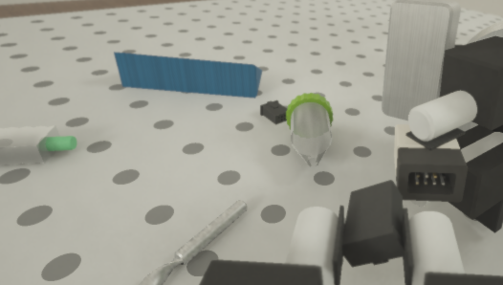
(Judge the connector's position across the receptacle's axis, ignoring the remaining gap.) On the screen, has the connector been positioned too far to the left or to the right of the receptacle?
It has been positioned too far to the left.

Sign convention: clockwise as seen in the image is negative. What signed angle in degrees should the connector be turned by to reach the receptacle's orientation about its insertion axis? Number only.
-27

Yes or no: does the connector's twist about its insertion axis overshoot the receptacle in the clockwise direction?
No

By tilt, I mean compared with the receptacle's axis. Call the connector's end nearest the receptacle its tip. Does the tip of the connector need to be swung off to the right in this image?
No.

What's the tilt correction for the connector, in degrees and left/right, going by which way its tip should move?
4° left

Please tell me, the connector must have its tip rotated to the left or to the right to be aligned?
To the left.

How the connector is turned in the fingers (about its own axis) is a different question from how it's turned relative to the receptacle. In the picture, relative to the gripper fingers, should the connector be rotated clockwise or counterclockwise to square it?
It should be rotated clockwise.
